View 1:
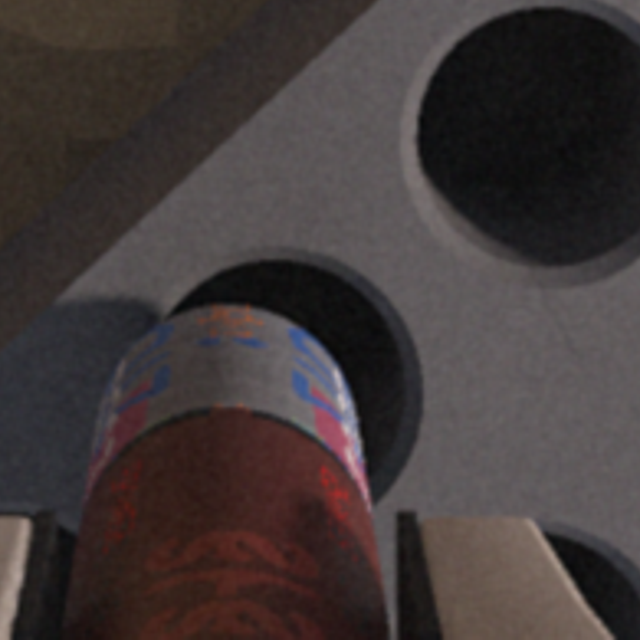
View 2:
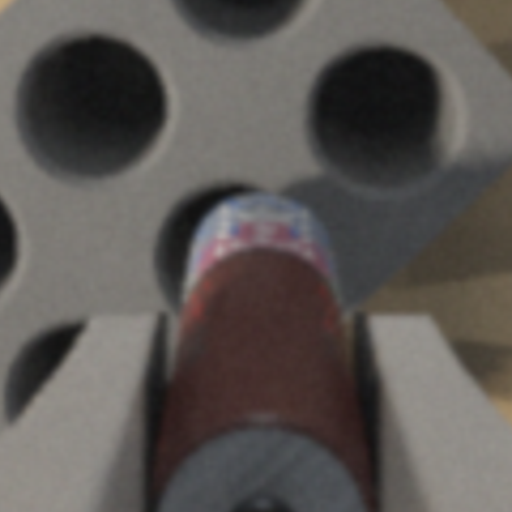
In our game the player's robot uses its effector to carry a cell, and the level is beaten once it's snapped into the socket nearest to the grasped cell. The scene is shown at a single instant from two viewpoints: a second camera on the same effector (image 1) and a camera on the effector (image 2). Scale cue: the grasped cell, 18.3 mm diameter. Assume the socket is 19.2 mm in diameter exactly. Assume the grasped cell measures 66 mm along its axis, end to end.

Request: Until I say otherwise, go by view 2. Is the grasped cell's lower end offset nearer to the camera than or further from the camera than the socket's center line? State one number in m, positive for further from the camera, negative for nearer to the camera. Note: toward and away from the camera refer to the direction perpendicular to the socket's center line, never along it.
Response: -0.001

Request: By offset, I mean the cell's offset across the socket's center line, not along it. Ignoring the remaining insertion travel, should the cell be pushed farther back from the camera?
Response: Yes.

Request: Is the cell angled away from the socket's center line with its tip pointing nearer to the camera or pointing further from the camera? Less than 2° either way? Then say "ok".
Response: ok
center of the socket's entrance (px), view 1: (275, 395)
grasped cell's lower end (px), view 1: (226, 433)
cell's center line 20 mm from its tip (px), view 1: (226, 540)
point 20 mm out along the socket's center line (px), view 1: (281, 493)
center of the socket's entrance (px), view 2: (235, 258)
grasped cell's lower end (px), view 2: (262, 263)
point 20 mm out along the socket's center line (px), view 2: (231, 313)
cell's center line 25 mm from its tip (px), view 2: (262, 337)
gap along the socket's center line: 0.005 m
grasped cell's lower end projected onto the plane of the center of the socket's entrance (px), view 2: (262, 250)
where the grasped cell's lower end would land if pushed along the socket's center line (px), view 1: (226, 410)
